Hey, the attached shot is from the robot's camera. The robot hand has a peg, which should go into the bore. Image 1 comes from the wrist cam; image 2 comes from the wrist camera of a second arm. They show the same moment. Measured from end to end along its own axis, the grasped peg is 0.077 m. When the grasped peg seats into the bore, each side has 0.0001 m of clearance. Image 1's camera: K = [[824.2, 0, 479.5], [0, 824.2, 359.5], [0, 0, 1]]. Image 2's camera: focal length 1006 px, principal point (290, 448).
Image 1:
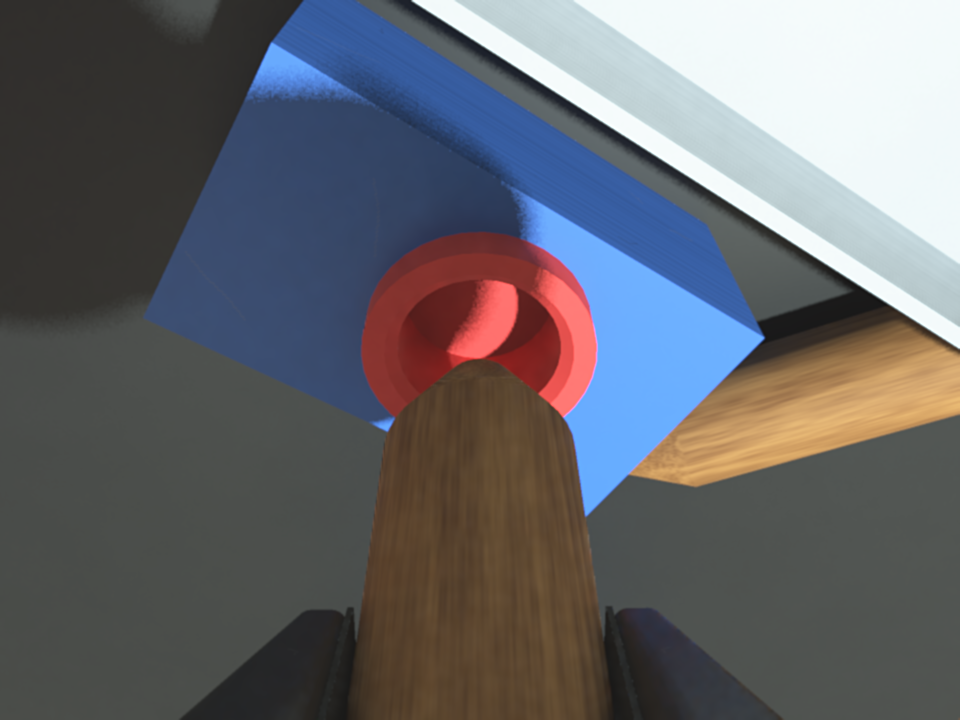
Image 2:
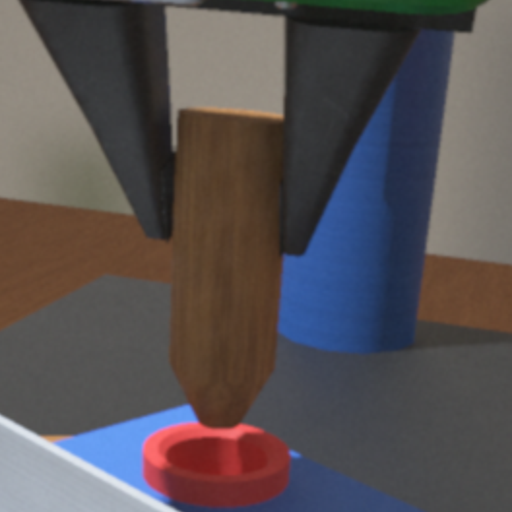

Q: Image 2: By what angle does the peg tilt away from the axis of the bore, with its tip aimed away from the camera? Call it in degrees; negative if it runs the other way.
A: 0
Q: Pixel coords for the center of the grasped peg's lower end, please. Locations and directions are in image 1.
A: (479, 387)
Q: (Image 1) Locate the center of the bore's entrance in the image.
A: (479, 357)
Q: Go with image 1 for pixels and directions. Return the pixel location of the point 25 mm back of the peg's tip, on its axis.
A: (479, 500)
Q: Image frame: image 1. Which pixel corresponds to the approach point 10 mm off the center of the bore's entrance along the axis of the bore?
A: (479, 394)
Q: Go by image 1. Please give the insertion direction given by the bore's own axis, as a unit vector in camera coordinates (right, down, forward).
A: [0.00, -0.58, 0.82]
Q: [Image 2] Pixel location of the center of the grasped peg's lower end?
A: (218, 421)
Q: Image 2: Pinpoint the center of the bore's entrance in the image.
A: (217, 449)
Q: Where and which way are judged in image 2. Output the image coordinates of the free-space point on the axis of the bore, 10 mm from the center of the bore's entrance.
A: (219, 415)
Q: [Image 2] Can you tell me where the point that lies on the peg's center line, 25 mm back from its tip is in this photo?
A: (224, 330)
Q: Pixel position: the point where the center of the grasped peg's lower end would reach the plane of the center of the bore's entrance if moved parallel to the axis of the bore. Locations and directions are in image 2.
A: (217, 449)
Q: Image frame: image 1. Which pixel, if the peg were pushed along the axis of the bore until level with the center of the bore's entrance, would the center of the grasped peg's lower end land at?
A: (479, 357)
